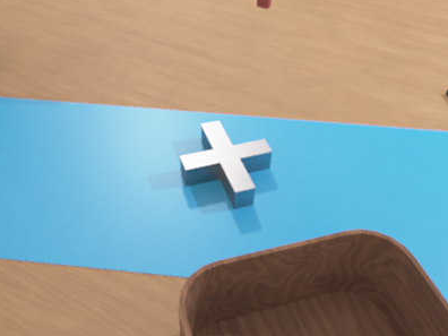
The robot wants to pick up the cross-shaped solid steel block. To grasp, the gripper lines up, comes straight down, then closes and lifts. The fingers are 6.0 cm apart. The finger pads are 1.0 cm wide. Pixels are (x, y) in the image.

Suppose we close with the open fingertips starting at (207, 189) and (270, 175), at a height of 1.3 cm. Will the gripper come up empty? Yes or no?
No
